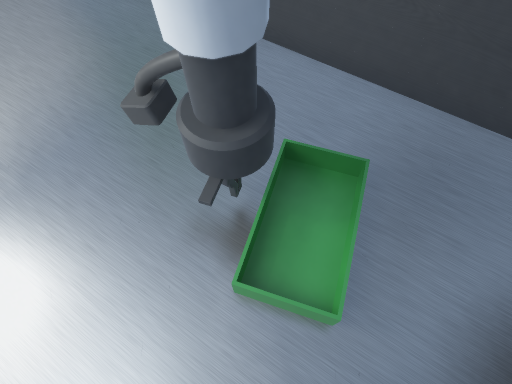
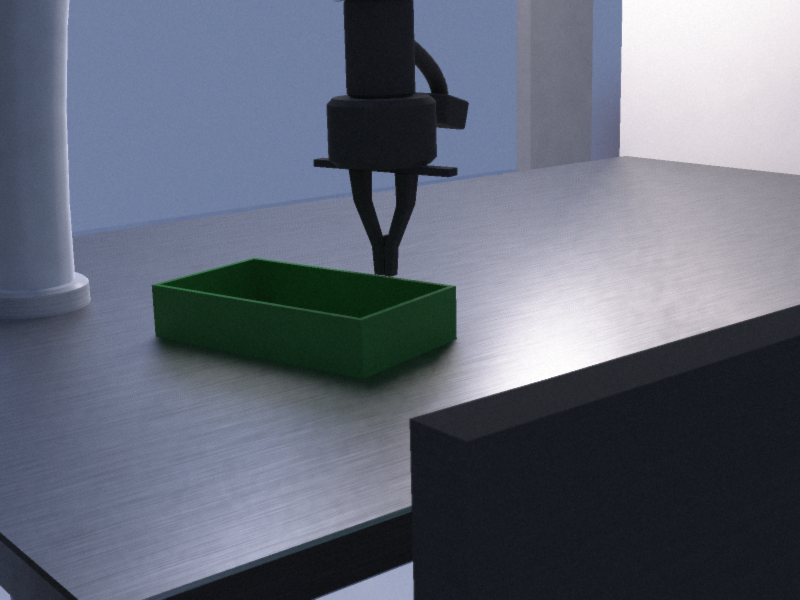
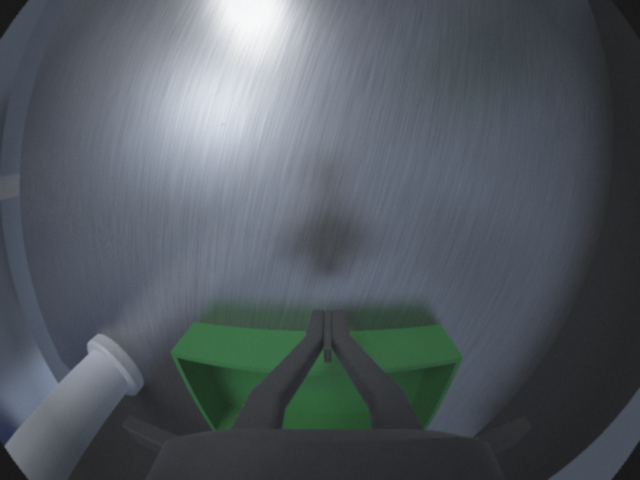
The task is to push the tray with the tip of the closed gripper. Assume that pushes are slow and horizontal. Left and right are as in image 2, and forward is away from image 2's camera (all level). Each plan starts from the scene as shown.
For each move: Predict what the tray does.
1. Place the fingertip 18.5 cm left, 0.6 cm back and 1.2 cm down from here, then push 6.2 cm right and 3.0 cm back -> It slides along with almost no turn.
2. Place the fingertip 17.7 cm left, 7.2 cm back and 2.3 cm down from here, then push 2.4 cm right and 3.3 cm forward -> It slides, and turns clockwise by about 10° (seen from above).
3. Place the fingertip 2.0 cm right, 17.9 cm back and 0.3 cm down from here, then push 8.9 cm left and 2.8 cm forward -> It slides, and turns clockwise by about 25° (seen from above).
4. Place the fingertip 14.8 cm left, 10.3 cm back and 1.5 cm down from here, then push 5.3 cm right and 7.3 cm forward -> It slides, and turns clockwise by about 30° (seen from above).
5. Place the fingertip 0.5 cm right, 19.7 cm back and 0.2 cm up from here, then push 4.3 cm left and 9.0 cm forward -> It slides along with almost no turn.
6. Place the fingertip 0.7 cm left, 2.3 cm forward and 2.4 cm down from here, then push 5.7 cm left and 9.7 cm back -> It slides along with almost no turn.
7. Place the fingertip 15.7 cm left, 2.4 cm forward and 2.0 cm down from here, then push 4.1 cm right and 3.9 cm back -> It slides along with almost no turn.
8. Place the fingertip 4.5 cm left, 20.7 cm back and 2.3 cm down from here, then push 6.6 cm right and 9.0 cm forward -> It slides, and turns counterclockwise by about 25° (seen from above).
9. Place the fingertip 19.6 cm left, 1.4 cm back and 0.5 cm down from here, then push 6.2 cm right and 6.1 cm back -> It slides, and turns counterclockwise by about 15° (seen from above).
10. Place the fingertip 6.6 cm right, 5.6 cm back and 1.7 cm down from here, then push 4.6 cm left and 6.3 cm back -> It slides, and turns clockwise by about 20° (seen from above).
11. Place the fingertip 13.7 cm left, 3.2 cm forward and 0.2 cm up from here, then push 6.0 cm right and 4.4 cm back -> It slides, and turns clockwise by about 10° (seen from above).
